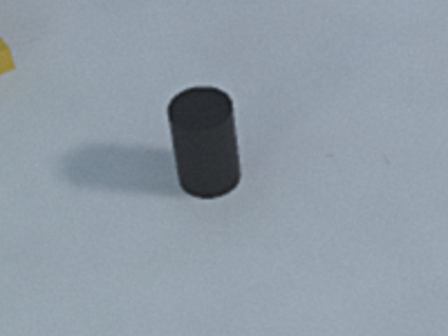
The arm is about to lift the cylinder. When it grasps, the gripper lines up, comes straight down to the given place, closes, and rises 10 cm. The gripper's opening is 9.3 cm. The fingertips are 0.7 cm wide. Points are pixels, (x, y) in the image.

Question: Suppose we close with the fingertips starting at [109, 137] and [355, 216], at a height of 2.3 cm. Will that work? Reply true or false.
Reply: false
